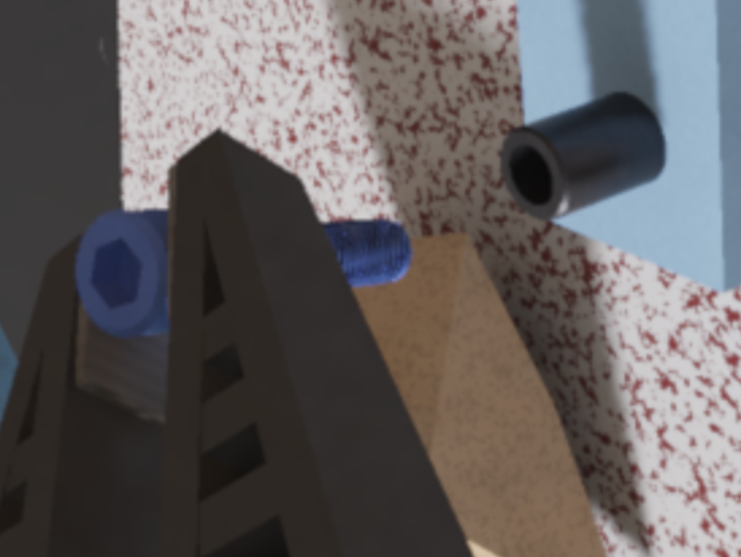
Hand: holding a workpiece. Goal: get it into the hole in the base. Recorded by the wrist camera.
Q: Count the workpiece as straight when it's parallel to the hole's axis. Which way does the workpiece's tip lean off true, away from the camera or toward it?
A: Away
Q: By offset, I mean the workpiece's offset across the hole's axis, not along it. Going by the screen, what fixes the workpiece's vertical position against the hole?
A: Bring it higher
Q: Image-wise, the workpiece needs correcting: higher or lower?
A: Higher
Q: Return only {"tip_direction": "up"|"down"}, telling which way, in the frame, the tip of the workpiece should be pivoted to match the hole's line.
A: {"tip_direction": "up"}
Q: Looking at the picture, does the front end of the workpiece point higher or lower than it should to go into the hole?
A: lower
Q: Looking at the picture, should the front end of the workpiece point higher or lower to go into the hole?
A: higher
